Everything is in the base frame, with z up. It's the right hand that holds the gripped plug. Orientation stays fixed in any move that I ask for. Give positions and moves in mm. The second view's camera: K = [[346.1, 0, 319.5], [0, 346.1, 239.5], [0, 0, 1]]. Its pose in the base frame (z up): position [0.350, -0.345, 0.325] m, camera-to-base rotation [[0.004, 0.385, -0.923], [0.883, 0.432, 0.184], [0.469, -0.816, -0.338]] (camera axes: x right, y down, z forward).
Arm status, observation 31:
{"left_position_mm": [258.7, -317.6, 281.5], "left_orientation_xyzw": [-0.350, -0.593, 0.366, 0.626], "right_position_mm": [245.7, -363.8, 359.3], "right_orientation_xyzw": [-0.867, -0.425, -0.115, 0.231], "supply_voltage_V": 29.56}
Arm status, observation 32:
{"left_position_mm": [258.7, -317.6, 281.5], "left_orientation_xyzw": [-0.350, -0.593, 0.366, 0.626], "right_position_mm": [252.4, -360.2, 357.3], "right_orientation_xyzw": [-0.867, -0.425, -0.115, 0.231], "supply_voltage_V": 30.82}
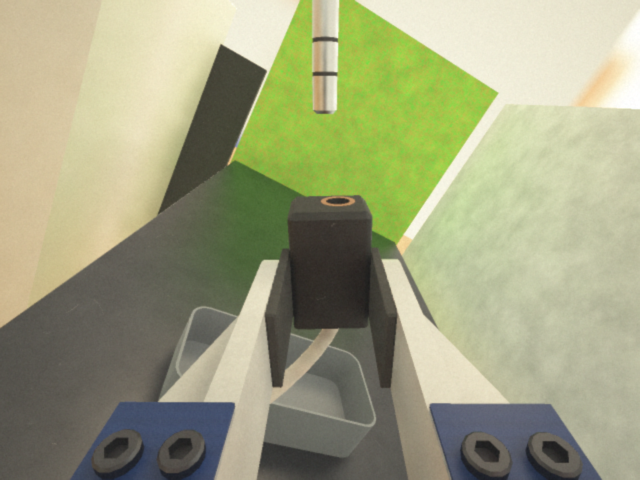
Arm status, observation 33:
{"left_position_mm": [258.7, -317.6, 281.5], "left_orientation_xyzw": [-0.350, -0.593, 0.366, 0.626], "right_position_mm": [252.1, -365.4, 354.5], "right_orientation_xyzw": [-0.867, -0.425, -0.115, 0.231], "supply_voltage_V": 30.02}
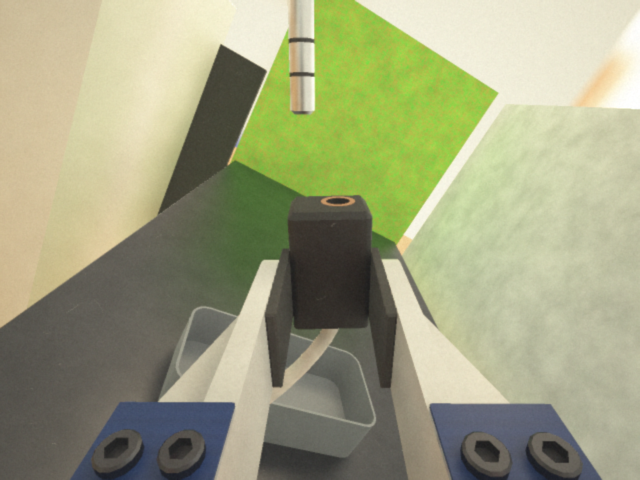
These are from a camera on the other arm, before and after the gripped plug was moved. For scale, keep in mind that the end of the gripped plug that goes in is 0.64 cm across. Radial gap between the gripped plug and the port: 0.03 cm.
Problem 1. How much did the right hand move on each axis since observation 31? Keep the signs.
[6.4, -1.6, -4.8]

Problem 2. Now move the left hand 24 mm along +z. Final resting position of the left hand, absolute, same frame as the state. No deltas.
[258.7, -317.6, 305.5]
